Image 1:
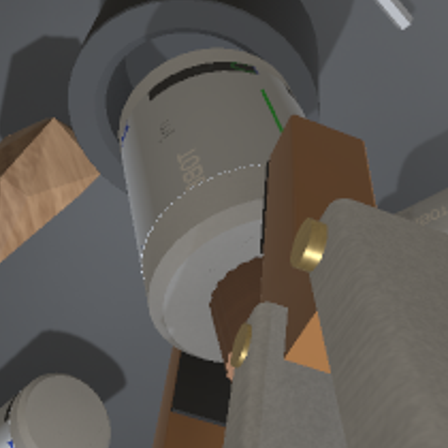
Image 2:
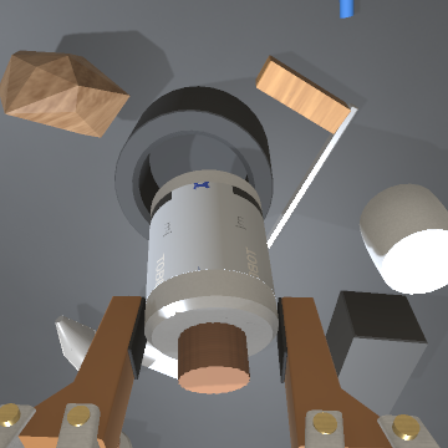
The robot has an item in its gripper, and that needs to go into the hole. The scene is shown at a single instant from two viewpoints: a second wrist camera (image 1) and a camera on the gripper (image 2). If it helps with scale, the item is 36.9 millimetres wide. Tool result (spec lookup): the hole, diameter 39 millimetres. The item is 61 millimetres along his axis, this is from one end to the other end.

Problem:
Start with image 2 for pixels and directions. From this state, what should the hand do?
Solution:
Swing the item's rear end 8.2° left and 15.2° towards the camera, pivoting on its leading end. Shift the item 5 mm left and 2 mm towards the camera. Then push it straight in.
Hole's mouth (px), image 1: (192, 119)
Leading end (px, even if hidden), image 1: (207, 124)
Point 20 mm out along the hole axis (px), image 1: (179, 173)
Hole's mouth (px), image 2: (193, 192)
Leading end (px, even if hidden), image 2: (205, 208)
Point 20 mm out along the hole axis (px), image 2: (187, 221)
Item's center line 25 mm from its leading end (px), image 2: (208, 268)
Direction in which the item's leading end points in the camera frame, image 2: [-0.03, -0.82, 0.57]
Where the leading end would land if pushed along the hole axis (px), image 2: (207, 198)
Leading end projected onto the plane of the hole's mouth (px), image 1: (211, 106)
